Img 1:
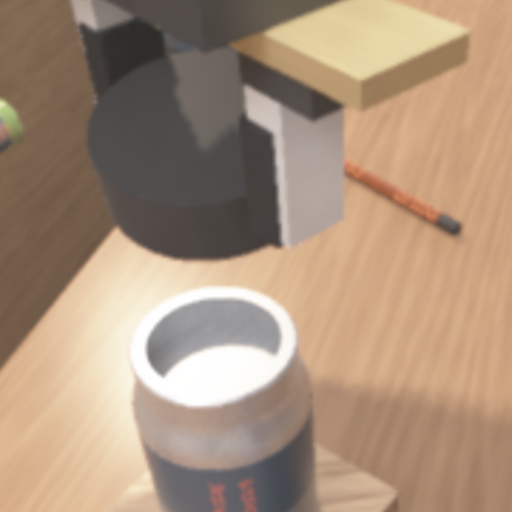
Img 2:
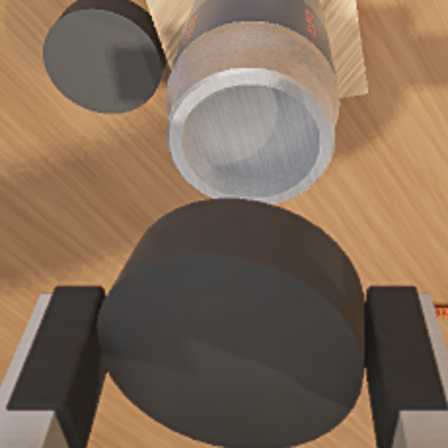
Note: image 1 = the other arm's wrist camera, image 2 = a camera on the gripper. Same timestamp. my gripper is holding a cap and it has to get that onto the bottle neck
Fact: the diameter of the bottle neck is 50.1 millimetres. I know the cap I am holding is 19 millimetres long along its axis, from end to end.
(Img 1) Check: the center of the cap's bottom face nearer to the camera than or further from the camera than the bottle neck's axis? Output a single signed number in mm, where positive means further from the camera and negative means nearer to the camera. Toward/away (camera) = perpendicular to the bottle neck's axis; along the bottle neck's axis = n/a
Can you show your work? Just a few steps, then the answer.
Img 1: leading end at (212, 181), bottle neck at (213, 340)
Img 2: leading end at (244, 297), bottle neck at (250, 145)
Let g be the gap along the axis, d the offset away from img 1's camera, and s the offset to the right in img 1
s ≈ 6.4 mm
In img 1 it looks 39.6 mm out along the axis: 0.74 g + 0.67 d - 0.01 s = 39.6
In img 2 it looks 0.5 mm across the axis (right is positive): 0.9 d - 0.44 s = 0.5
Solving: g = 50.3 mm, d = 3.7 mm
So: 3.7

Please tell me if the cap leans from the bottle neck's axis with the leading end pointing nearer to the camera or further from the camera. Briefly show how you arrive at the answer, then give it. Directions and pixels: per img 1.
Leading end at (212, 181)
10 mm back along its center line: (207, 149)
If it were straight, that would be at (207, 145)
The difference has a component of 4.1 px nearer to the camera
At about 2.08 px/mm, that's 4.1 / 2.08 = 2.0 mm
Its rear end leans asin(2.0 / 10) = 12° that way, so its leading end points further from the camera
So: further

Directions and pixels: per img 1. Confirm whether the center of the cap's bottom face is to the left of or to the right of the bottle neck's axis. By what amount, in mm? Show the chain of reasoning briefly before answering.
Leading end at (212, 181), bottle neck at (213, 340)
Gap along the axis ≈ 50.1 mm
Pushed straight on, it lands at (233, 328)
Its miss has a component of 21.7 px to the right
Scale that way ≈ 3.38 px/mm
Offset = 21.7 / 3.38 = 6.4 mm
So: right, 6.4 mm
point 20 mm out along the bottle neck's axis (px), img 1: (204, 287)
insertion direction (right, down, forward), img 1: [0.05, 0.69, 0.72]
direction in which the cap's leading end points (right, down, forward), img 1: [0.06, 0.54, 0.84]
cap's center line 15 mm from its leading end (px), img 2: (230, 348)
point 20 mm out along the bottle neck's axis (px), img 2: (248, 188)
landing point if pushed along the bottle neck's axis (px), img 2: (251, 165)

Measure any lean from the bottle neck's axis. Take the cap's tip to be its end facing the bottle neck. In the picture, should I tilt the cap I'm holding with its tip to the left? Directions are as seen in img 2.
Yes
